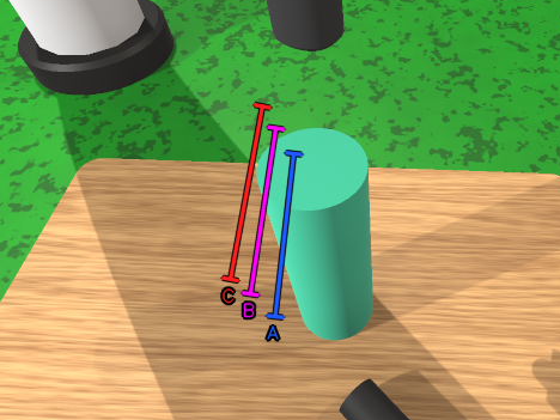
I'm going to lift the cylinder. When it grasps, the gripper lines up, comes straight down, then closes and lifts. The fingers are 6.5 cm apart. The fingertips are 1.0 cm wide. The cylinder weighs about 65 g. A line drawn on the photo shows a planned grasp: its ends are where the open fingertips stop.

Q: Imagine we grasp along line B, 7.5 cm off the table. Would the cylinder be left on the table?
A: Yes
